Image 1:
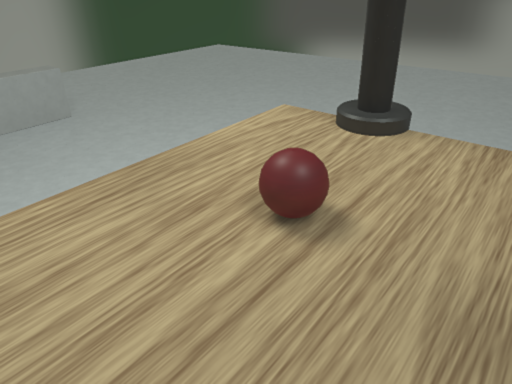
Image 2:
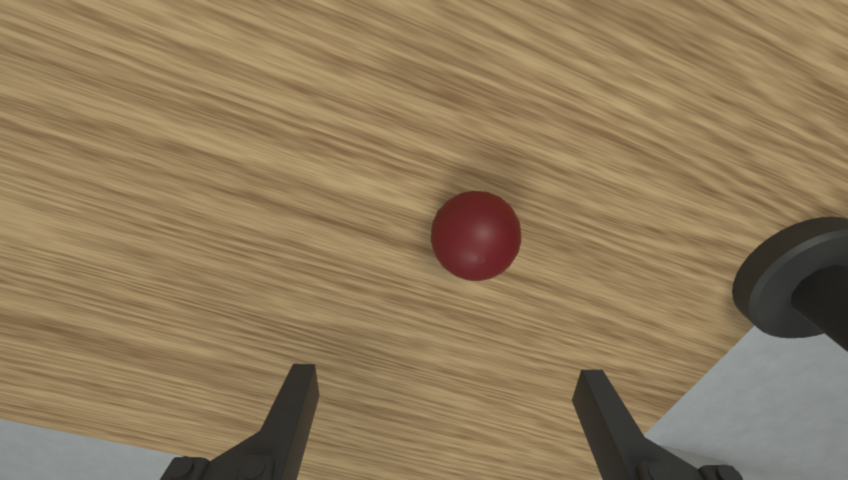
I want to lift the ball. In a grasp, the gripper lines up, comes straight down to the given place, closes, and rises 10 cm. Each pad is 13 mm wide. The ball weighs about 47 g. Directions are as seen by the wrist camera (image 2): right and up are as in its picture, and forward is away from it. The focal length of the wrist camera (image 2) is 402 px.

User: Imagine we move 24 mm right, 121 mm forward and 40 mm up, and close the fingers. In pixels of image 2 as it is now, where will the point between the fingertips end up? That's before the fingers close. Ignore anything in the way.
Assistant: [476, 242]

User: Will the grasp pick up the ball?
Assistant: Yes.
